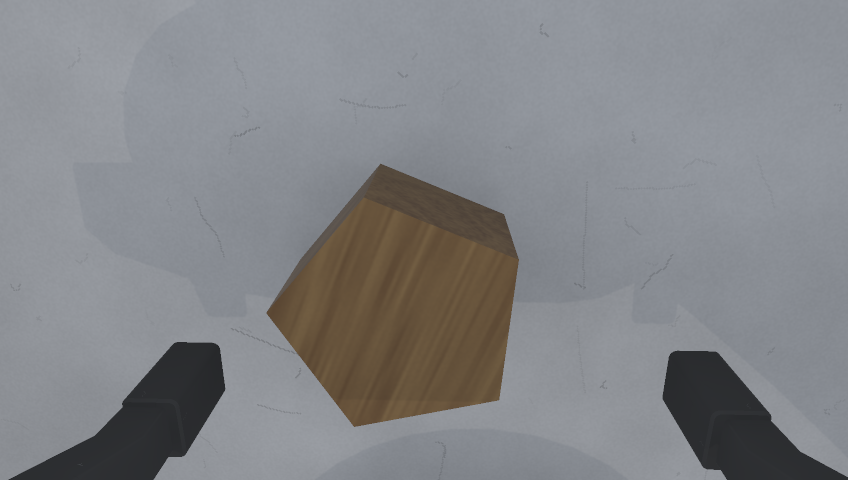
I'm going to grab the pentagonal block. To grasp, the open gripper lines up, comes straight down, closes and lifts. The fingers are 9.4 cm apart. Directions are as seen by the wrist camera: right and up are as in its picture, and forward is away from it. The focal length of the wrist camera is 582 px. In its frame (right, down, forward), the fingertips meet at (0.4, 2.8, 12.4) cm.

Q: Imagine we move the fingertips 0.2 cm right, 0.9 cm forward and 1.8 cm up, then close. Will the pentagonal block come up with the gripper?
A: Yes.

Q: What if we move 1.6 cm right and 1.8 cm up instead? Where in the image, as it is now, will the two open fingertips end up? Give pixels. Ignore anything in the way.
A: (298, 285) and (741, 291)
